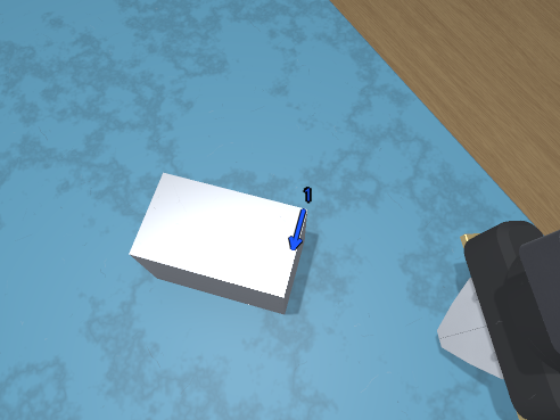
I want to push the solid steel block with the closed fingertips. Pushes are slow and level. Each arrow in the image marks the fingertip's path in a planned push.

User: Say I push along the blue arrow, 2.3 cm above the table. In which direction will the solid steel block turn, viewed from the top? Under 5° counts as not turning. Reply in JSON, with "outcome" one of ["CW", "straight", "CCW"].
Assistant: {"outcome": "CW"}
